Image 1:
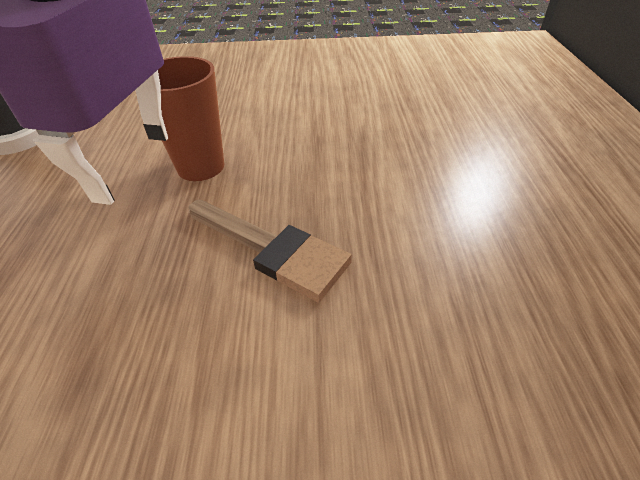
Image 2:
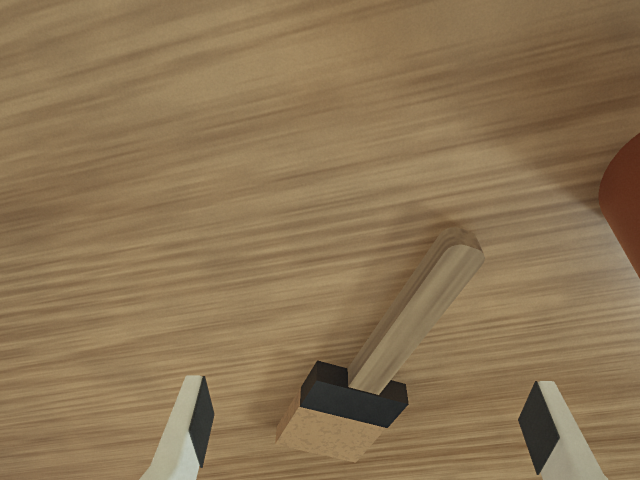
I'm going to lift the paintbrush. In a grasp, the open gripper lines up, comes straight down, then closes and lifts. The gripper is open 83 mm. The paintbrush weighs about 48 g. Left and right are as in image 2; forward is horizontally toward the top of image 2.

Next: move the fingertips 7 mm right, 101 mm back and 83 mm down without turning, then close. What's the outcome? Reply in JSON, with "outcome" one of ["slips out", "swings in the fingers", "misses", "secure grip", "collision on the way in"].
{"outcome": "secure grip"}

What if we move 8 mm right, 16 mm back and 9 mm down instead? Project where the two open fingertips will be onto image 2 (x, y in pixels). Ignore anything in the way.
(250, 402) and (528, 406)
